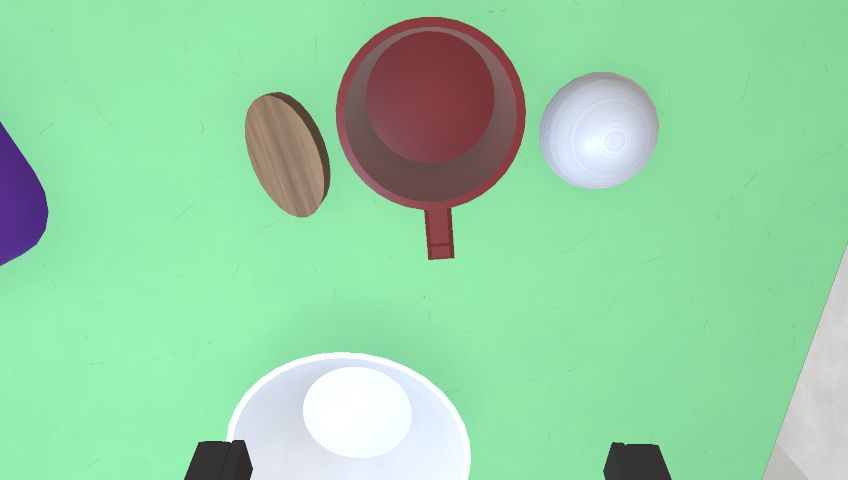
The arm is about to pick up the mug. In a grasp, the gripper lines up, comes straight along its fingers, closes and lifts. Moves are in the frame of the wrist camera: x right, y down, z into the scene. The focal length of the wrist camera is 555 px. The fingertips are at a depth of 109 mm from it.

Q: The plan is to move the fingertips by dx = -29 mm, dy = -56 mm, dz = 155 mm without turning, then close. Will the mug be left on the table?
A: Yes.

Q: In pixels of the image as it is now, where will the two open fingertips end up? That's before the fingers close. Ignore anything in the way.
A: (290, 209) and (437, 210)

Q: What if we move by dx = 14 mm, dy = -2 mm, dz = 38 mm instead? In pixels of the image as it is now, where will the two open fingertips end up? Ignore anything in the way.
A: (348, 392) and (613, 394)

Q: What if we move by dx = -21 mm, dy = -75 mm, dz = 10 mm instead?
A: (166, 86) and (492, 87)
